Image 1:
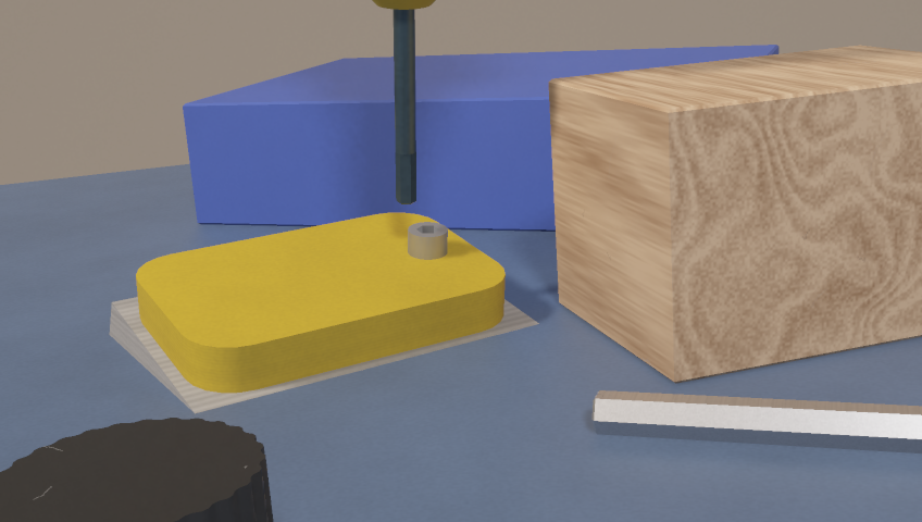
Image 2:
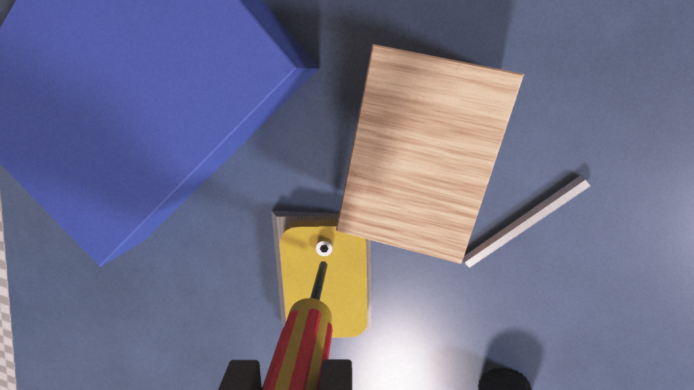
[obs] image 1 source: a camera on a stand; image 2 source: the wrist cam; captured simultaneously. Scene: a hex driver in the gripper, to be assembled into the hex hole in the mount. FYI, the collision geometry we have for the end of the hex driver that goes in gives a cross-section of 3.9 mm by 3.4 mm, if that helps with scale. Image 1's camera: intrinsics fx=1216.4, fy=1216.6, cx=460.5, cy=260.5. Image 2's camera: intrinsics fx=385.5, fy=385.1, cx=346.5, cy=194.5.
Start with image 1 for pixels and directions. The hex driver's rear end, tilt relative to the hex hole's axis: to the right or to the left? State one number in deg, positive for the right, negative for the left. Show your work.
Tip at (406, 201)
30 mm back along its center line: (404, 45)
If it were straight, that would be at (407, 46)
The difference has a component of 2.6 px to the left
At about 5.55 px/mm, that's 2.6 / 5.55 = 0.5 mm
Its rear end leans asin(0.5 / 30) = 1° that way, so its tip points to the right
=> -1
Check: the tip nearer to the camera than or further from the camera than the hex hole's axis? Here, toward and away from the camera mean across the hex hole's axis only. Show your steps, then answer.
Image 1: tip at (406, 201), hex hole at (427, 229)
Image 2: tip at (323, 264), hex hole at (324, 248)
Let g be the gap along the axis, d the offset away from image 1's camera, and s the offset to the right in image 1
s ≈ -4.2 mm
In image 1 it looks 5.2 mm out along the axis: 0.92 g + 0.38 d = 5.2
In image 2 it looks 1.1 mm across the axis (right is positive): -0.96 d + 0.28 s = 1.1
Solving: g = 6.6 mm, d = -2.4 mm
=> nearer
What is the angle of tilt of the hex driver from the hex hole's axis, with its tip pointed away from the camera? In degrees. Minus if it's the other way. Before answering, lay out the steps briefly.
If it were straight, the hex driver would be seen about 69° from end-on
It's seen about 70° from end-on
Its rear end leans 70 - 69 = 1° further from the camera, so its tip points nearer to the camera
=> -1
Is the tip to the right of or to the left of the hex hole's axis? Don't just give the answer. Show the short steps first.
Tip at (406, 201), hex hole at (427, 229)
Gap along the axis ≈ 6.7 mm
Pushed straight in, it lands at (406, 234)
Its miss has a component of 21.6 px to the left
Scale that way ≈ 5.17 px/mm
Offset = 21.6 / 5.17 = 4.2 mm
=> left
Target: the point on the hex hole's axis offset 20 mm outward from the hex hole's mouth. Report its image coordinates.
(429, 130)
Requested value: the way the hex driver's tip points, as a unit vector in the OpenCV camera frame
[-0.01, 0.92, 0.38]
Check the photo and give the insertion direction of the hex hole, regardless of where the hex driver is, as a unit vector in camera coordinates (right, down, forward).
[-0.02, 0.91, 0.41]
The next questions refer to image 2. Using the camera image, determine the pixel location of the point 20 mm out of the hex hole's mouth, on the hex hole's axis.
(320, 268)
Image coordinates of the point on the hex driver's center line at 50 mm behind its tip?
(306, 334)
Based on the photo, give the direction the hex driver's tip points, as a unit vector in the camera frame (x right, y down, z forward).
[0.06, -0.30, 0.95]
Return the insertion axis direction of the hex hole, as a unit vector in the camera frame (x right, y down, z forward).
[0.03, -0.30, 0.95]
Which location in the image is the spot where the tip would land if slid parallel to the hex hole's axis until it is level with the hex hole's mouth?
(324, 257)
